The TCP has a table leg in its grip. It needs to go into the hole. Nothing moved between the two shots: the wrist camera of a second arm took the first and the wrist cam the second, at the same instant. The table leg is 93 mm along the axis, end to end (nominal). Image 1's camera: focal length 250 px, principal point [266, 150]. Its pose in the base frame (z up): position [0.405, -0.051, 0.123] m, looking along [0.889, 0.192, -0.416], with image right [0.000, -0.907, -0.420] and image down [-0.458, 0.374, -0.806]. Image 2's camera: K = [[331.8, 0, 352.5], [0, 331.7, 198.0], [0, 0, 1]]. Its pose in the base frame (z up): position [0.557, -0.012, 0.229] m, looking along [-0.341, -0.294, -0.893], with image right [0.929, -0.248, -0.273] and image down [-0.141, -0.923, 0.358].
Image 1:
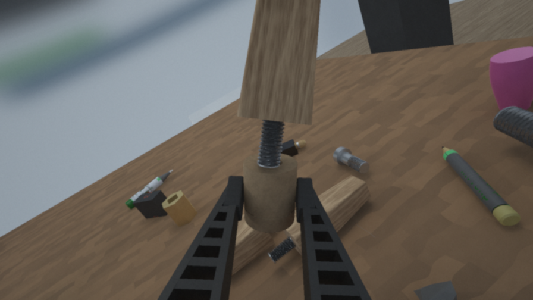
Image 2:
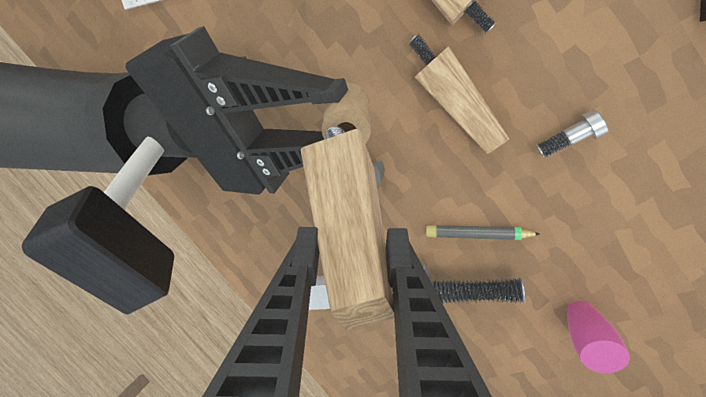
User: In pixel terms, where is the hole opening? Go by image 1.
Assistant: [270, 162]
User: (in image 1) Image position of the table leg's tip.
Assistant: [268, 165]
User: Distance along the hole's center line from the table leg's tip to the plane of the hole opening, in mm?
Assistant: 1 mm
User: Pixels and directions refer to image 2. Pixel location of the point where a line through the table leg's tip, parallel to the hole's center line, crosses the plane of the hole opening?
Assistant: [335, 133]
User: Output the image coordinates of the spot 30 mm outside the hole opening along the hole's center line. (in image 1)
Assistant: [271, 93]
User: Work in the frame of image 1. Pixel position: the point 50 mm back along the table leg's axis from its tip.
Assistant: [283, 39]
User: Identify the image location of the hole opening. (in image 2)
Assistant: [346, 131]
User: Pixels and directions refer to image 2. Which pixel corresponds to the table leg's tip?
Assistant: [334, 134]
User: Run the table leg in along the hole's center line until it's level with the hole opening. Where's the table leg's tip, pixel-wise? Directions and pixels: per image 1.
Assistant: [268, 167]
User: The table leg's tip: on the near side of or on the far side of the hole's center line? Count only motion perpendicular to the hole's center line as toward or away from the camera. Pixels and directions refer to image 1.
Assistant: Near side
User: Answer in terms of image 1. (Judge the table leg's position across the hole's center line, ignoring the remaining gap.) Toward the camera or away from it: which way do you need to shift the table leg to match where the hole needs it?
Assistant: Away
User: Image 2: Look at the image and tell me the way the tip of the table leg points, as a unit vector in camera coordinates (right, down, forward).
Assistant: [-0.13, -0.73, 0.67]
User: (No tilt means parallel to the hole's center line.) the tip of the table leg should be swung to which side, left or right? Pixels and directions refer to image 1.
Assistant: right
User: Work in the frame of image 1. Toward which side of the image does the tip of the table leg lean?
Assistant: Left
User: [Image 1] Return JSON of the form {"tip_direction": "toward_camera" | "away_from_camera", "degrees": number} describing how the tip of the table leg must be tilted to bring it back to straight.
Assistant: {"tip_direction": "away_from_camera", "degrees": 7}
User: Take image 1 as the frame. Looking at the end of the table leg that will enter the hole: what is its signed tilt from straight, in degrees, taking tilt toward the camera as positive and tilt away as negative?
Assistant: 7°
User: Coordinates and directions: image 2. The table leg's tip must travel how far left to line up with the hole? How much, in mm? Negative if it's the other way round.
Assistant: -5
